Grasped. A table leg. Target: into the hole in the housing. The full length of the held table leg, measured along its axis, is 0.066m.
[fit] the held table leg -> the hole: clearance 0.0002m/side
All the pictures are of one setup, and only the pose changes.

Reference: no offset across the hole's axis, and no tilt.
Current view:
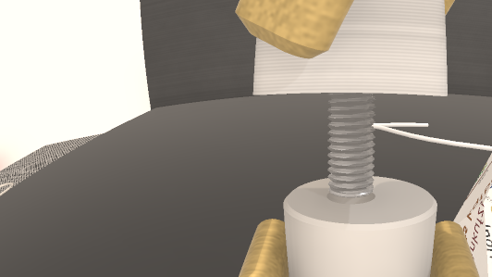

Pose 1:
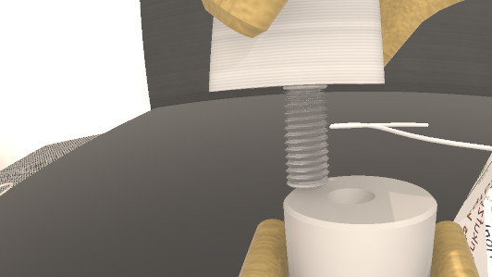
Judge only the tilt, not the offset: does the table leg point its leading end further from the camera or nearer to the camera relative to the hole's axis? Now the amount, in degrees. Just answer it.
Nearer, 3.2°

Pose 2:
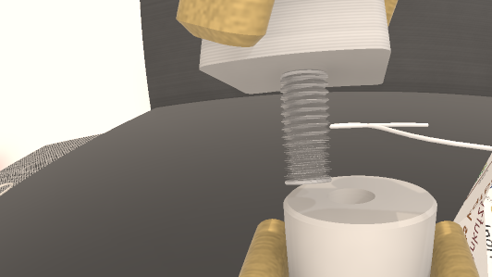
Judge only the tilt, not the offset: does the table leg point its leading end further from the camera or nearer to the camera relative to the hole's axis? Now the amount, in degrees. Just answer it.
Nearer, 13.9°

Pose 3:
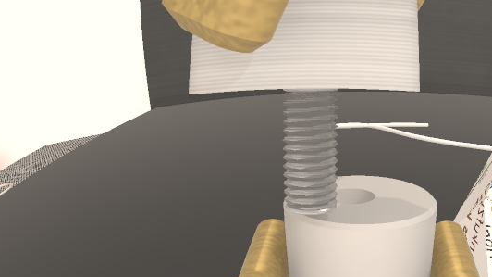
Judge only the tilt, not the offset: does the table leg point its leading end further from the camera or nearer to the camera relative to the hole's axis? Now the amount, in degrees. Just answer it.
Nearer, 1.8°
